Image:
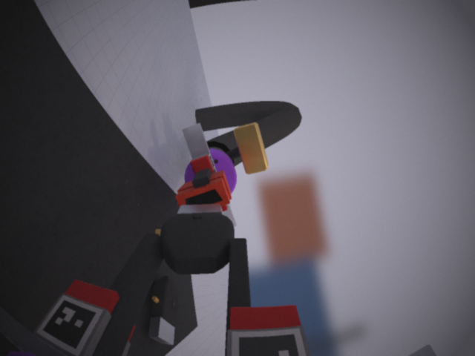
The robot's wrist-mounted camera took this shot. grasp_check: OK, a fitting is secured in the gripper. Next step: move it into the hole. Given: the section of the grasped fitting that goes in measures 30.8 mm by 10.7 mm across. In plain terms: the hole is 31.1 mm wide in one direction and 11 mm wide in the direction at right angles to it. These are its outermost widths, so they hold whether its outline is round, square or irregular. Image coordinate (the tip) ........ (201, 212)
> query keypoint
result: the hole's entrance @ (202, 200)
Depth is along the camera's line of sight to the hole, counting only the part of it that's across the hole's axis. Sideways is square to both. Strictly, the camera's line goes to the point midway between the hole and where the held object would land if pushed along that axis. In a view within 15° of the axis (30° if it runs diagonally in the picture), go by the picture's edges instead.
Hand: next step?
Swing the fitting's tail end 3 degrees to the left and 3 degrees away from the viewer, pivoting on its tip. Roll it 17 degrees anticlockwise, as seen from its tail end. Shift the fitting 1.9 mm to the left and 0.8 mm away from the viewer. Then guide it straight in.
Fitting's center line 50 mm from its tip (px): (197, 247)
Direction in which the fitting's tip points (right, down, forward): [-0.14, -0.14, 0.98]
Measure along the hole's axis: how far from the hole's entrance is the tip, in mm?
Can't tell exactly from this far: about 22 to 40 mm. A closer look would settle it.
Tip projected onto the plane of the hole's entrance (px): (204, 200)
